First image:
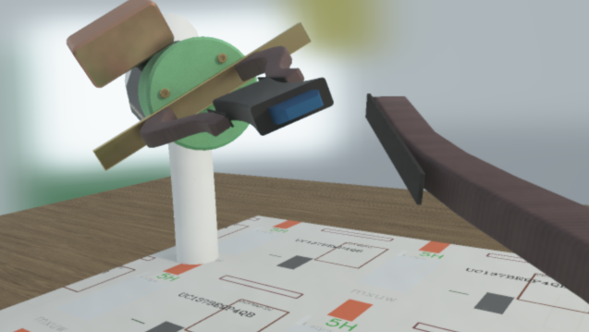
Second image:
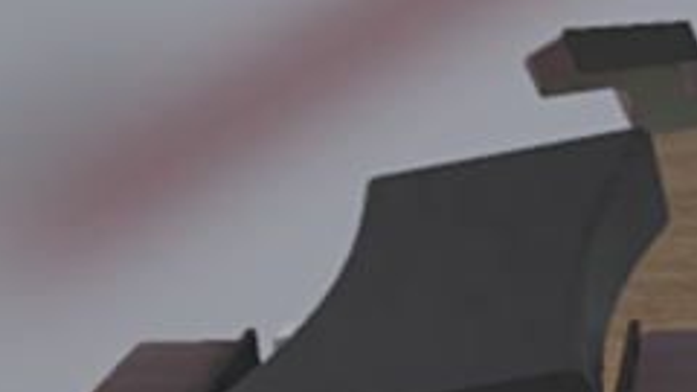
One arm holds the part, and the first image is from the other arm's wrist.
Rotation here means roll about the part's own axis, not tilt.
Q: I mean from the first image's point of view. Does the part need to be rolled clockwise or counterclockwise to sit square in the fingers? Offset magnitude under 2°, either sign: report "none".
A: Counterclockwise
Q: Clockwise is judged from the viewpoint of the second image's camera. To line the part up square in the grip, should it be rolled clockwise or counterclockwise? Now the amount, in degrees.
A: Clockwise, 10°
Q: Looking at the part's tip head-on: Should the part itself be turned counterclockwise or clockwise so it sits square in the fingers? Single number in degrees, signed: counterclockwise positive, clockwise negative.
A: 10
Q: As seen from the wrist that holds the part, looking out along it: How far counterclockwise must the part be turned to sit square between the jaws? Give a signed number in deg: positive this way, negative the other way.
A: -10
